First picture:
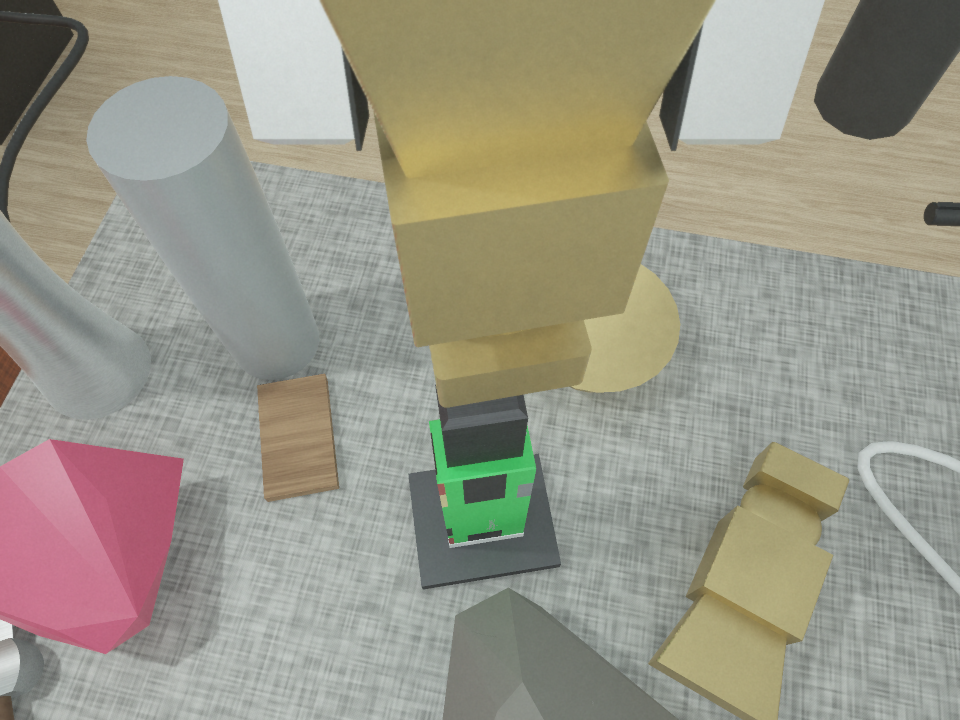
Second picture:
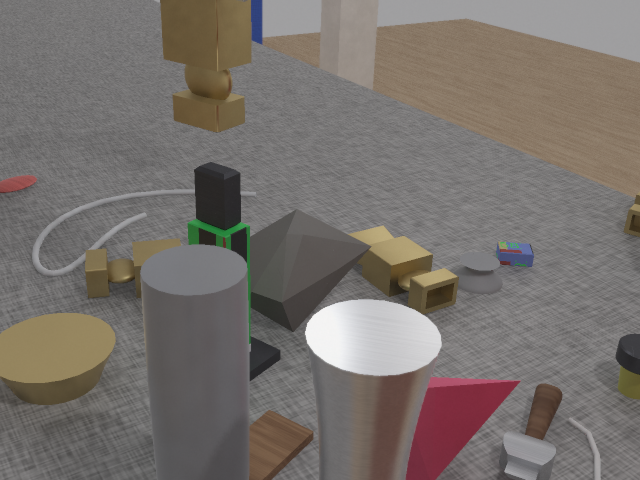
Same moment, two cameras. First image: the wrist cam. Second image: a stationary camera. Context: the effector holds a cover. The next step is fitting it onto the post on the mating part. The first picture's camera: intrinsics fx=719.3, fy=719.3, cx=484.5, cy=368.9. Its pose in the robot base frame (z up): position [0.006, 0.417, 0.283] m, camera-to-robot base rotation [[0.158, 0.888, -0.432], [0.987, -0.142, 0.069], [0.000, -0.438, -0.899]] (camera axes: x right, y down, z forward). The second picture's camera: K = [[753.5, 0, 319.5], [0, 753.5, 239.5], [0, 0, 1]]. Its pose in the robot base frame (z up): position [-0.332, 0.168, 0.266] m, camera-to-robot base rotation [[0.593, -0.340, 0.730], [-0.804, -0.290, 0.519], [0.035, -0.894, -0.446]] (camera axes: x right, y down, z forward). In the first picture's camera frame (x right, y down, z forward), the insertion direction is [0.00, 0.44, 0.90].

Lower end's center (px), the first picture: x=502, y=350
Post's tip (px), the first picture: x=481, y=398
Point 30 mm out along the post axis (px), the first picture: x=480, y=339
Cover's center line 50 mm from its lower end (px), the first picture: x=510, y=199
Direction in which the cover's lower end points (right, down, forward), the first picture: [0.00, 0.44, 0.90]
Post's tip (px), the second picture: x=217, y=167
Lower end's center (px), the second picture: x=209, y=121
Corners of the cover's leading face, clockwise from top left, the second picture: x=172, y=120, x=201, y=111, x=246, y=122, x=217, y=133
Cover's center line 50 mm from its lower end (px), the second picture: x=206, y=21
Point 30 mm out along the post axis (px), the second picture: x=215, y=112
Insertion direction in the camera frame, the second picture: [-0.04, 0.89, 0.45]
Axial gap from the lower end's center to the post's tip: 23.9 mm
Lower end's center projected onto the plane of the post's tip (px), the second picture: x=210, y=165
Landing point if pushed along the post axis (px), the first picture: x=500, y=395
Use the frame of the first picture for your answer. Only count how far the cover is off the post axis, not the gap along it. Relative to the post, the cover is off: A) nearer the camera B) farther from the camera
B
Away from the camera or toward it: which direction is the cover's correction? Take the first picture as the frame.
Toward the camera.
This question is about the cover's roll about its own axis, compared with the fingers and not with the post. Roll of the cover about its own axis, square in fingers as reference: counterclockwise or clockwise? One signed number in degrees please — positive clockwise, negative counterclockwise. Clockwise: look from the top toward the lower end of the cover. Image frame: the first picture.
-10.7
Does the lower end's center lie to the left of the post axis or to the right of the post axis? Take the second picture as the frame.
Left
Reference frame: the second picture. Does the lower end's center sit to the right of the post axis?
No
